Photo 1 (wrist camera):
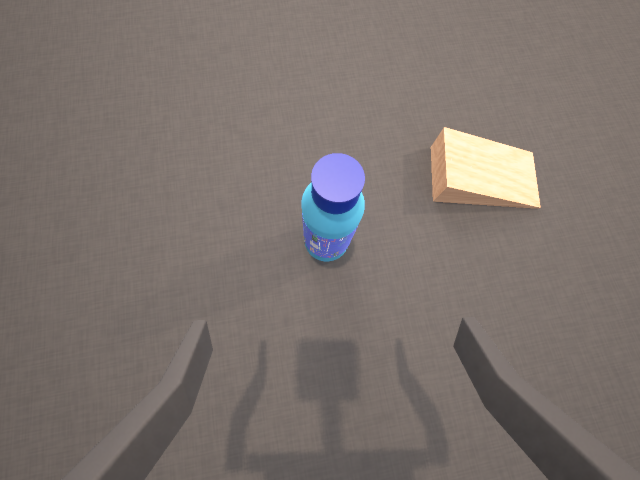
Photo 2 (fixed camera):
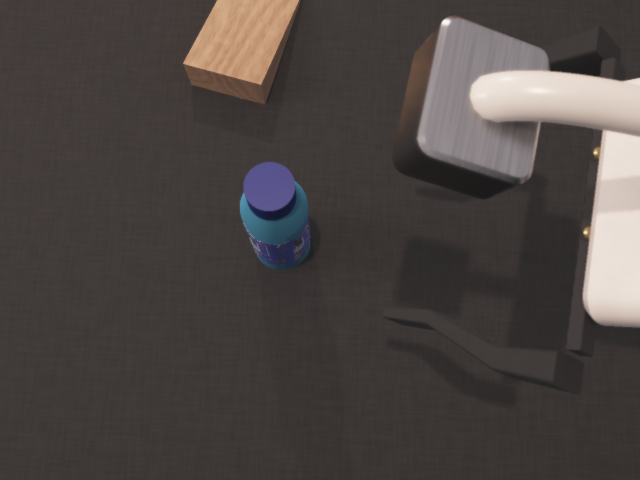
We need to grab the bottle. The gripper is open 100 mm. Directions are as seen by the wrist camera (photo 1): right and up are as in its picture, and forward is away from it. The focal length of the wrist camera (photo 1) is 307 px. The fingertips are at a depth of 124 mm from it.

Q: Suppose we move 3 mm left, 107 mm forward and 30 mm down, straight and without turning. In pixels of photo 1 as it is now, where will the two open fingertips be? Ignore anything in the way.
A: [256, 331] and [389, 329]

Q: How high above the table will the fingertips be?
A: 25 mm

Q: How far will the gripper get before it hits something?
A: All the way

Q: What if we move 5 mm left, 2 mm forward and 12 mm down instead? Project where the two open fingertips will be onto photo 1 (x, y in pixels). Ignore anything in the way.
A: [200, 363] and [443, 359]

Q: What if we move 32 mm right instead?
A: [290, 336] and [535, 332]

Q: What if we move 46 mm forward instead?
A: [239, 309] and [420, 307]

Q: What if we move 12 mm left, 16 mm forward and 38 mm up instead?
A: [195, 240] and [415, 239]
